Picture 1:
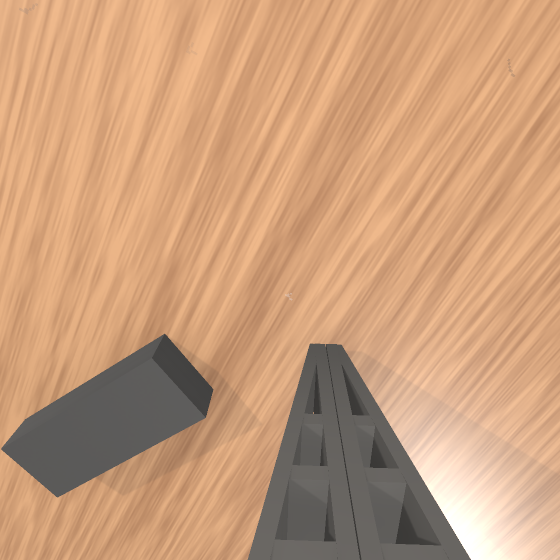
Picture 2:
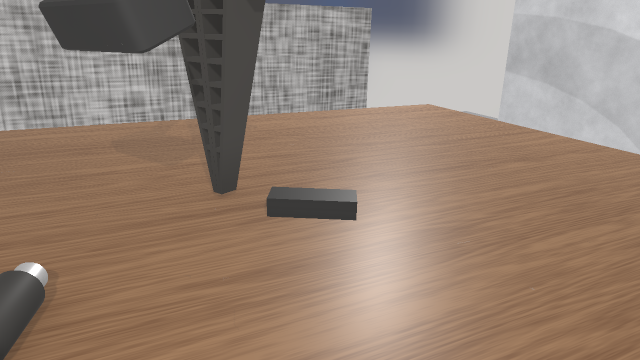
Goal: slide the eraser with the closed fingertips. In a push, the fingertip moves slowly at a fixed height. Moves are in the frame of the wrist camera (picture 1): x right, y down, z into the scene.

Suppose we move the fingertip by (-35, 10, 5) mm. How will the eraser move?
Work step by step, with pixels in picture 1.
The push goes from (324, 365) to (189, 398).
In picture 1, it goes mostly left.
The center of mass is at (109, 418).
The push's line passes through the center of mass.
Pushing left, through the center of mass, slides it with almost no turn.
Answer: It slides along with almost no turn.
